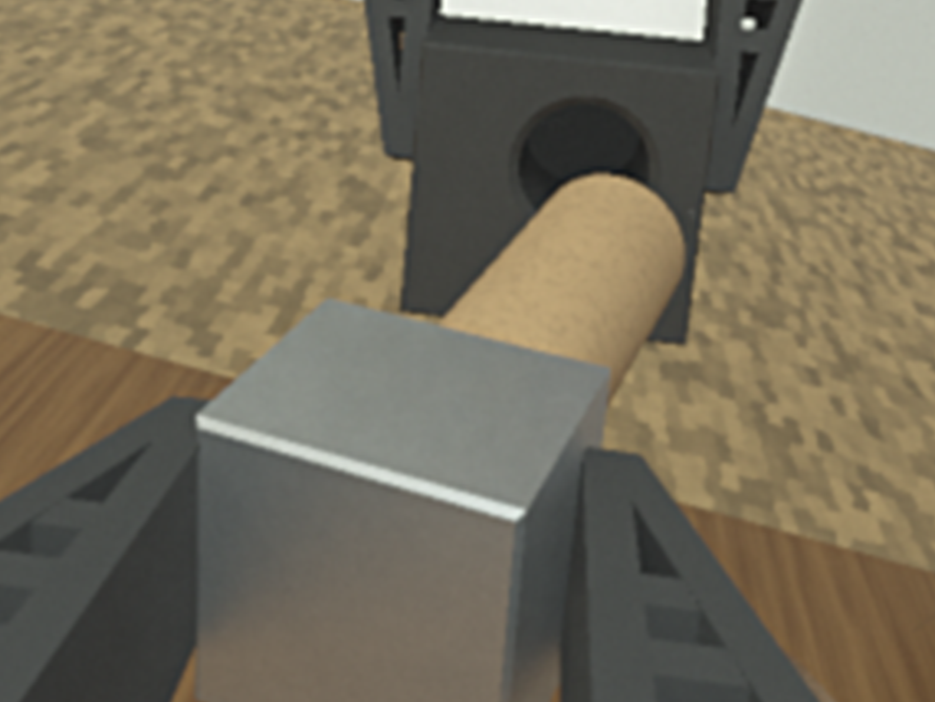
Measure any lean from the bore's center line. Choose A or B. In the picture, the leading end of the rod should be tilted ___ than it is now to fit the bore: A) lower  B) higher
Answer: A
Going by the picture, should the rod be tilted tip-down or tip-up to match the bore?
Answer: tip-down
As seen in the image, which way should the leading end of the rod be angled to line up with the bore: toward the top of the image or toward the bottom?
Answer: bottom
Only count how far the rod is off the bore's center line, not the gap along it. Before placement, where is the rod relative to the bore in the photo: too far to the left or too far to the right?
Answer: It's too far to the right.
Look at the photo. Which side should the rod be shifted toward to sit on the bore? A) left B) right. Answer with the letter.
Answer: A
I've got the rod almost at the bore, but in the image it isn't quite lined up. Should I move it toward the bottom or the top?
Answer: top
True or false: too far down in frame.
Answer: True
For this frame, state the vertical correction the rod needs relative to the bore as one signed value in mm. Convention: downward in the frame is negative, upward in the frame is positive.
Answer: +2.5 mm
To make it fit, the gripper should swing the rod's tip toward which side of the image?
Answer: Left
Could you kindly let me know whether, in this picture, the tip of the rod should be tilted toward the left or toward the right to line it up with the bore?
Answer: The tip should be tilted toward the left.
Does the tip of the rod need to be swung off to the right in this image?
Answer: No.
